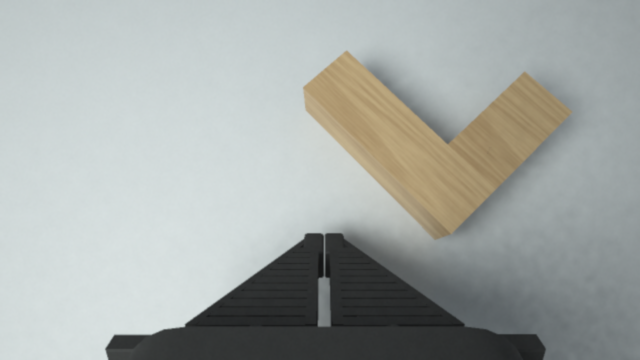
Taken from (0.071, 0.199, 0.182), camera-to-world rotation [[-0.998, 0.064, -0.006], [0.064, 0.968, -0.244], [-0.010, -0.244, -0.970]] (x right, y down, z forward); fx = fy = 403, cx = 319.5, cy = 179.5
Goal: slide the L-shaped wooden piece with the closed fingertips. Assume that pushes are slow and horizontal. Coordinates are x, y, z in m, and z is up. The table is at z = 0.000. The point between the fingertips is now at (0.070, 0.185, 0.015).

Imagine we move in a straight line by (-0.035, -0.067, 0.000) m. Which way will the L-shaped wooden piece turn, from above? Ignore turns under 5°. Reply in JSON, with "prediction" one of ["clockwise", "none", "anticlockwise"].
{"prediction": "clockwise"}

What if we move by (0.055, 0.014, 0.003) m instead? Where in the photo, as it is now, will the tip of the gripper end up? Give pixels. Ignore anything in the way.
(186, 289)

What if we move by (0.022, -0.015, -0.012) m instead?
(272, 216)
